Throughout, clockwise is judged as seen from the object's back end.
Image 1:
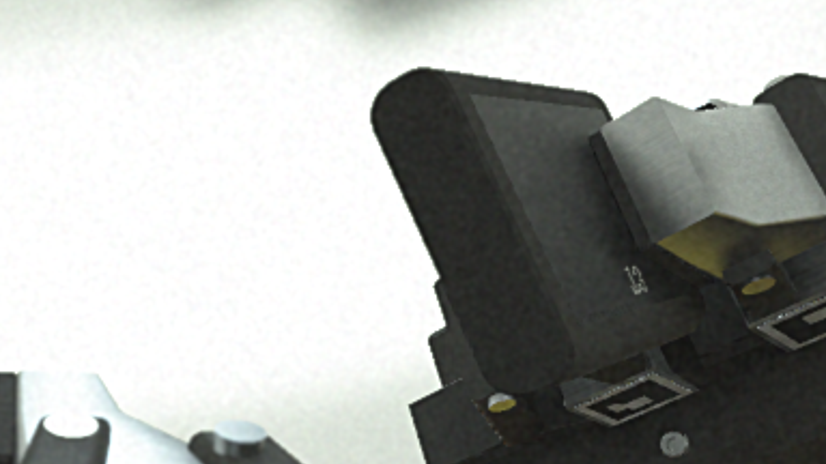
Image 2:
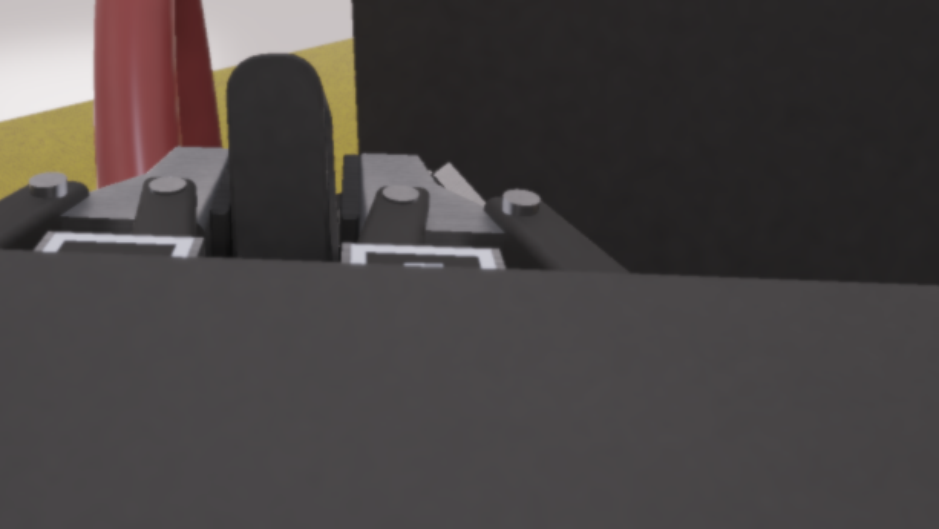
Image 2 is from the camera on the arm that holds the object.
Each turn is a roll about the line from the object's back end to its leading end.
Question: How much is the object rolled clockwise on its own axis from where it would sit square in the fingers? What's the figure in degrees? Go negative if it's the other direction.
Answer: -5.0

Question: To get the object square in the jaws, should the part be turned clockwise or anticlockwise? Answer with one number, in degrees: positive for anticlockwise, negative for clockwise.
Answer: -5.0
